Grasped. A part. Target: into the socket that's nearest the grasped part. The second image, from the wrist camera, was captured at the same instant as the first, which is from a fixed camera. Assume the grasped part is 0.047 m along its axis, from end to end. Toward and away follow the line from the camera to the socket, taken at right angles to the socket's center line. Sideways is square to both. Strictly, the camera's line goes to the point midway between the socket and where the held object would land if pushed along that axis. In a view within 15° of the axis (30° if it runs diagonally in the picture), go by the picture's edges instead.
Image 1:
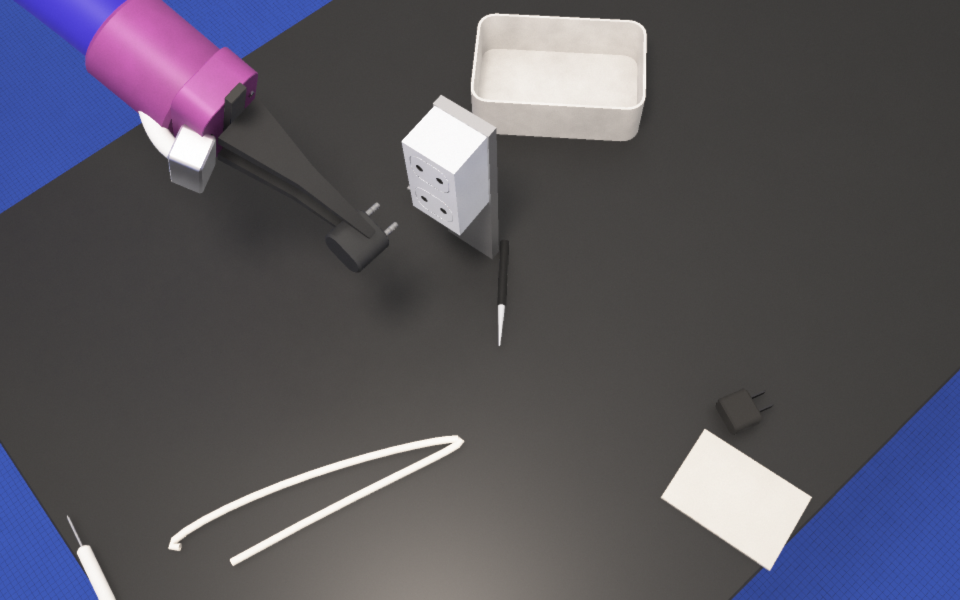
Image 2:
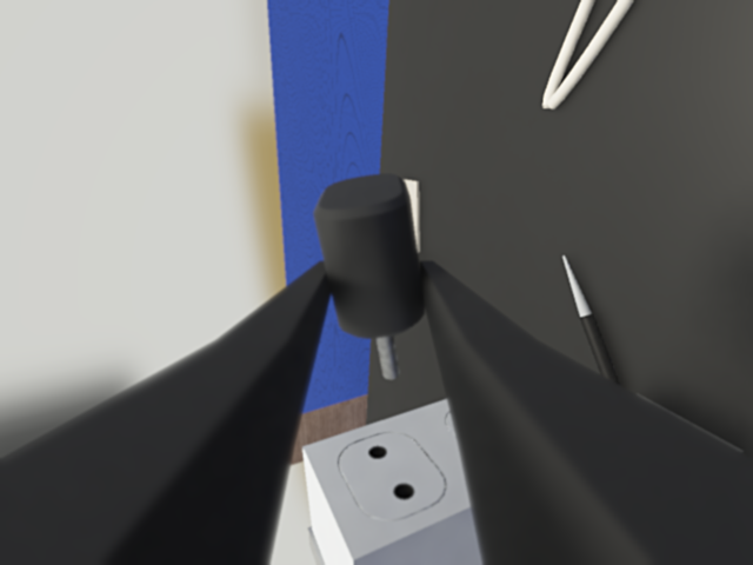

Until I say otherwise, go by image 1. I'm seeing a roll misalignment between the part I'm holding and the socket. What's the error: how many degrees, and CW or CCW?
25° CW
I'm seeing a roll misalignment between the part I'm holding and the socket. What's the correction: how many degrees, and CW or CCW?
25° CCW
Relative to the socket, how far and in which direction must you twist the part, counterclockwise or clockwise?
Twist it 25° counterclockwise.
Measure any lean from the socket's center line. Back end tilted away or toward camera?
toward
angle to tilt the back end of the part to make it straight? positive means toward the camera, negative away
-7°
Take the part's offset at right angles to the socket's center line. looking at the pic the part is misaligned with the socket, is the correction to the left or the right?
to the right
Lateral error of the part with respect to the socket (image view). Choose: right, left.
Left
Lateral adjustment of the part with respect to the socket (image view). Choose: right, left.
Right
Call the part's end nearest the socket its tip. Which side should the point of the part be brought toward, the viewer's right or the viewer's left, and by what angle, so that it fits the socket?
The viewer's left, 6°
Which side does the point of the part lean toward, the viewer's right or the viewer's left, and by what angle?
The viewer's right, 6°
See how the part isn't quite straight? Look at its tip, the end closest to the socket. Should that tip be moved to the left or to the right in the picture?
Left
